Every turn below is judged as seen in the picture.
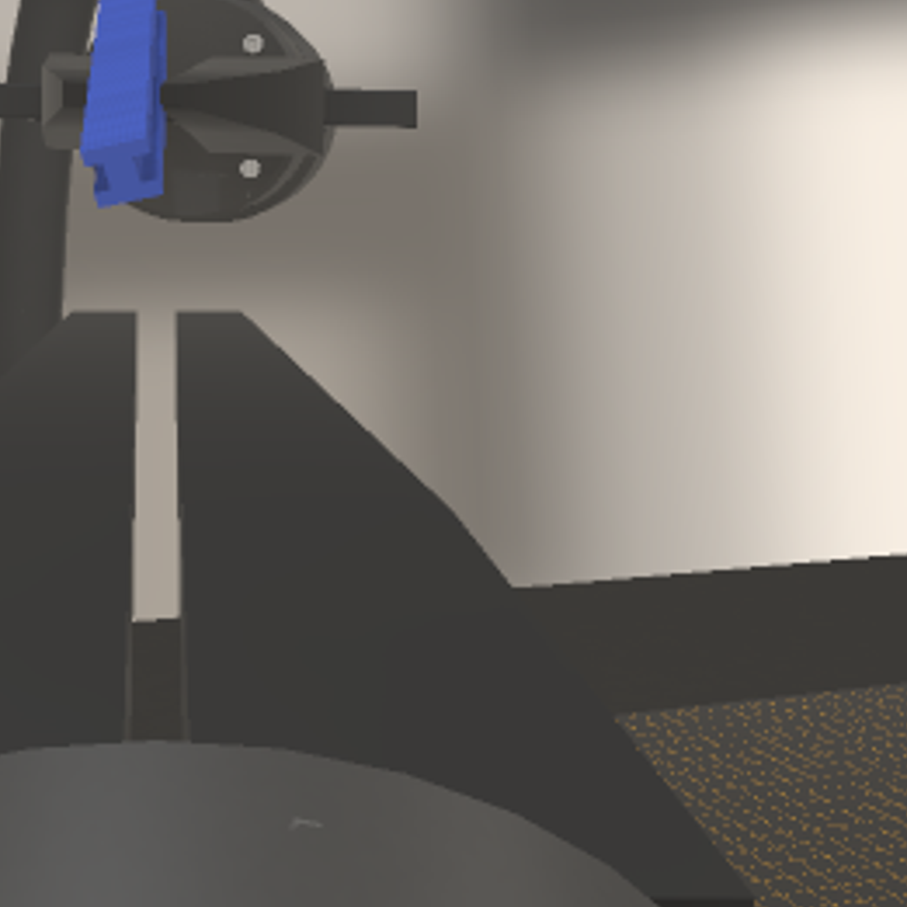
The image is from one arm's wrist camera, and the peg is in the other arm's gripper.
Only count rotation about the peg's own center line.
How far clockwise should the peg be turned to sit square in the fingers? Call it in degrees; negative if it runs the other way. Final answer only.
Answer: 11
